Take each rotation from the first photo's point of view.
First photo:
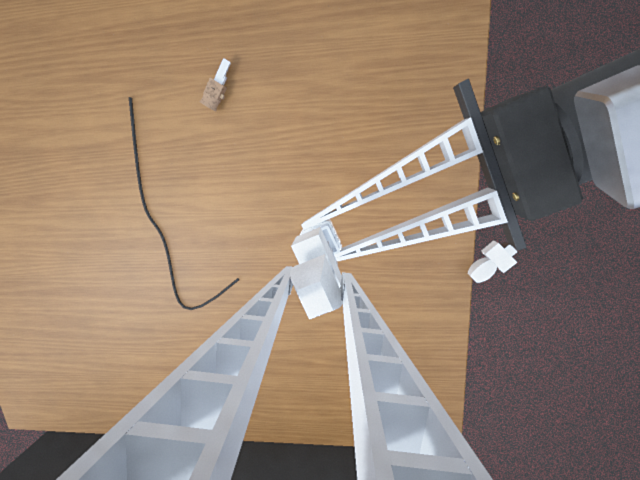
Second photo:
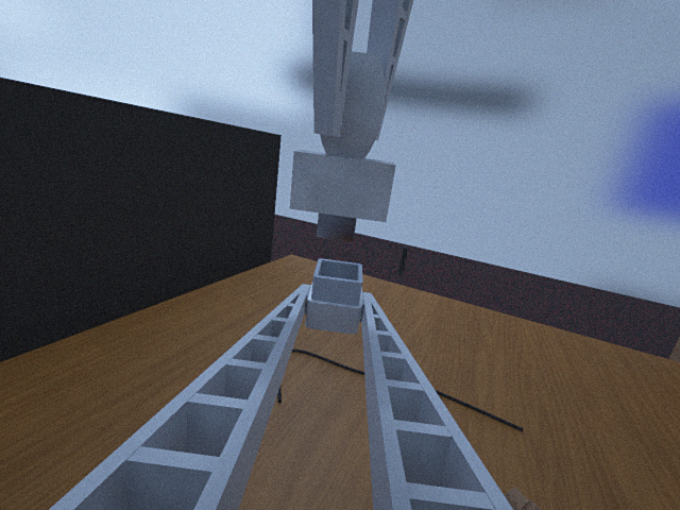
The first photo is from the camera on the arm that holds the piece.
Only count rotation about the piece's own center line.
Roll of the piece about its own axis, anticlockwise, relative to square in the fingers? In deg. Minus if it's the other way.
+29.3
